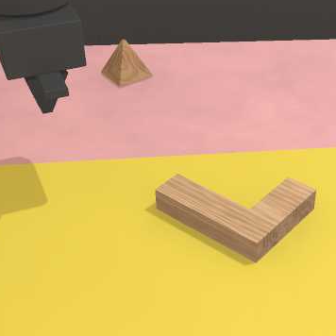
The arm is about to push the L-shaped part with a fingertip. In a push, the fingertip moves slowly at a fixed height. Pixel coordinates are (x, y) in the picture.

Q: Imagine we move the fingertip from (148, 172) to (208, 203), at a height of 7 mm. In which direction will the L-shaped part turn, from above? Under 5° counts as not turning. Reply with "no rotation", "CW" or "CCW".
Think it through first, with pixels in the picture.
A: In the picture, it goes mostly right.
The center of mass is at (238, 213).
The push's line passes through the center of mass.
Pushing right, through the center of mass, slides it with almost no turn.
Answer: no rotation
